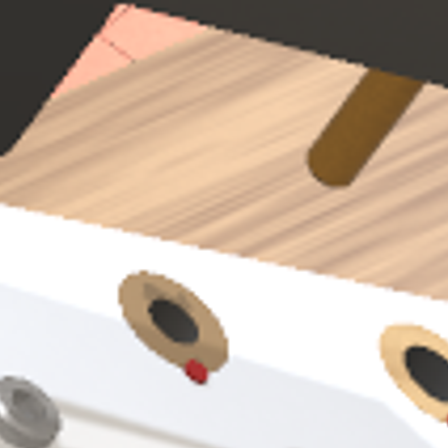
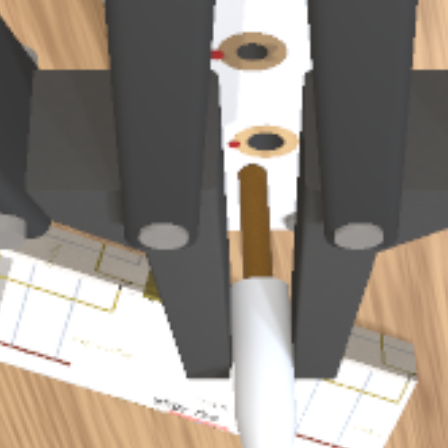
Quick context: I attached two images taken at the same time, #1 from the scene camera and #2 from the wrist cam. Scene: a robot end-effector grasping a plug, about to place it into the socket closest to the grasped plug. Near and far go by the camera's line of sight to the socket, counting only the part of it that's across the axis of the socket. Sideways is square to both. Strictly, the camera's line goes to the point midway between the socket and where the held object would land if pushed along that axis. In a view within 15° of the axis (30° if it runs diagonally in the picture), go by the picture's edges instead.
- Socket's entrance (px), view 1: [173, 322]
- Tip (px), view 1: [324, 174]
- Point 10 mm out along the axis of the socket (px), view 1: [247, 233]
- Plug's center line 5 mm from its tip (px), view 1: [361, 124]
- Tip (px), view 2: [252, 168]
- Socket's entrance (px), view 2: [252, 52]
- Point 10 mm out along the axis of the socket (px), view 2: [252, 115]
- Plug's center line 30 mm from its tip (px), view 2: [263, 374]
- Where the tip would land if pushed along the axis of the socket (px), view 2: [252, 60]
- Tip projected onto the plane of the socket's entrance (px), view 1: [195, 328]

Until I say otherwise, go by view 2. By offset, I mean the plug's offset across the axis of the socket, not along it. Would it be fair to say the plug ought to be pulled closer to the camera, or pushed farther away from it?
pulled

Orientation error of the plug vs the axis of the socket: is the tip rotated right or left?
Left

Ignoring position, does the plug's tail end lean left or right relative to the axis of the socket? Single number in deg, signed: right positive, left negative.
+3

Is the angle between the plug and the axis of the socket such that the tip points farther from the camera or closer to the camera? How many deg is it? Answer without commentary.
Farther, 1°
